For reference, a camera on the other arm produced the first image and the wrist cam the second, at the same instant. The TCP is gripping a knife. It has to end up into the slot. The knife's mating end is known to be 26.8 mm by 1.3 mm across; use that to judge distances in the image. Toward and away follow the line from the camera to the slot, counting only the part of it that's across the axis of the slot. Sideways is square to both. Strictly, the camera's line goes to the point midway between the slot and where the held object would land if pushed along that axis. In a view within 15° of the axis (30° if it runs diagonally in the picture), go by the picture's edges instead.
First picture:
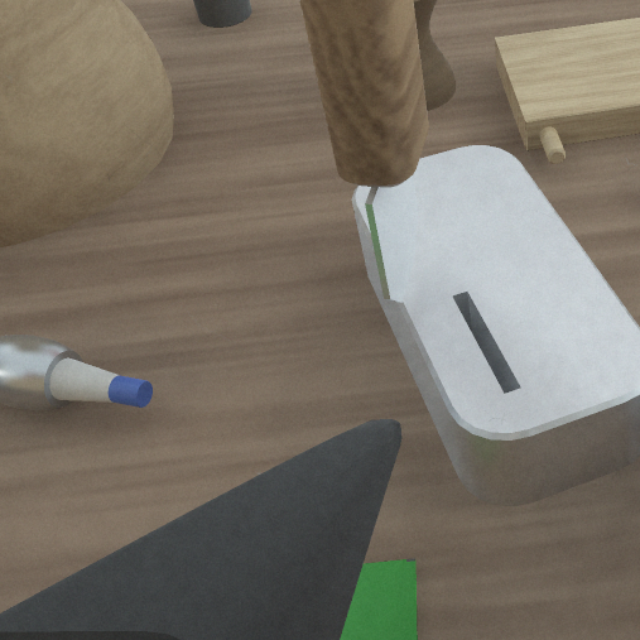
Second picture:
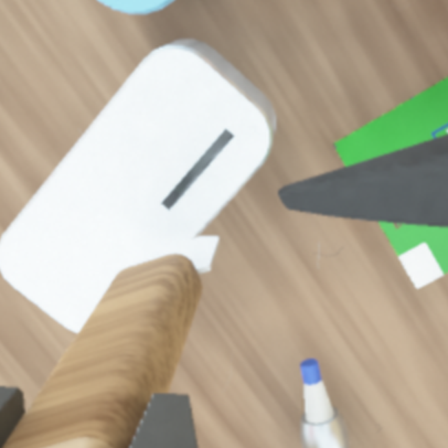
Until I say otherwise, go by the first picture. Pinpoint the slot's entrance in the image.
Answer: (484, 339)

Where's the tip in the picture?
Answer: (406, 280)

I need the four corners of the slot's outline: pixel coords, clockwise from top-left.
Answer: (452, 295), (467, 291), (521, 387), (504, 393)

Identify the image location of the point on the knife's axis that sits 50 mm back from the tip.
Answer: (369, 63)

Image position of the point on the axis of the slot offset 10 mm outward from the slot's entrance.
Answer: (481, 303)

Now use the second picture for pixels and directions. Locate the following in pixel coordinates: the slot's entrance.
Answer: (197, 170)

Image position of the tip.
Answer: (178, 244)

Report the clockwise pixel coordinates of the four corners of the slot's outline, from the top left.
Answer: (225, 127), (235, 135), (169, 211), (160, 203)

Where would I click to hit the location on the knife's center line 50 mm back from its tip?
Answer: (144, 313)

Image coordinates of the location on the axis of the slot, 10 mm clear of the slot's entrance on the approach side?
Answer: (191, 178)

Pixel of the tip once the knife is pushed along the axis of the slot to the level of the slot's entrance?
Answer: (179, 241)

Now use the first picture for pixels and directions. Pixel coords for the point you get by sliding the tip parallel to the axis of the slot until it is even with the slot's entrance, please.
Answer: (408, 292)

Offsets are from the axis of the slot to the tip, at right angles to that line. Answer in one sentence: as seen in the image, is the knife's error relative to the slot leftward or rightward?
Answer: Its error is leftward.

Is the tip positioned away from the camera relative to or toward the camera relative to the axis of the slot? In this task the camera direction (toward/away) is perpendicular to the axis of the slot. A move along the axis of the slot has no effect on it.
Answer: Away

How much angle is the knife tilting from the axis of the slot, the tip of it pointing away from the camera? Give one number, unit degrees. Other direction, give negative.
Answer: 1

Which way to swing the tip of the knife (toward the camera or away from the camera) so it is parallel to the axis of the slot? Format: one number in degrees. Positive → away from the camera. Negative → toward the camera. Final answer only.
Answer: -1

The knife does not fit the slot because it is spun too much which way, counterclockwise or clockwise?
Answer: clockwise

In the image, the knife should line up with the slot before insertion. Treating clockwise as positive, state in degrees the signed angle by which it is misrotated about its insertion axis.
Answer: +30°

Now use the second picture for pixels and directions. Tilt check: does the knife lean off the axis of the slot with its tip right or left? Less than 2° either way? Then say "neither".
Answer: neither
